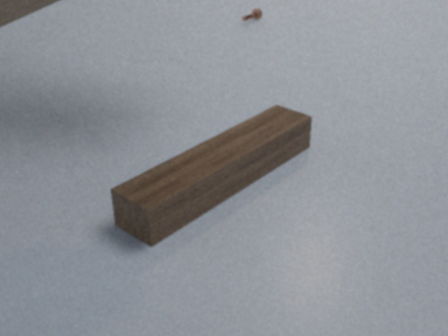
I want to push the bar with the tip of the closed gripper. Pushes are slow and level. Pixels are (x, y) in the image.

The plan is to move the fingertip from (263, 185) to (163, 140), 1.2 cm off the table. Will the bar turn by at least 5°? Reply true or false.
true
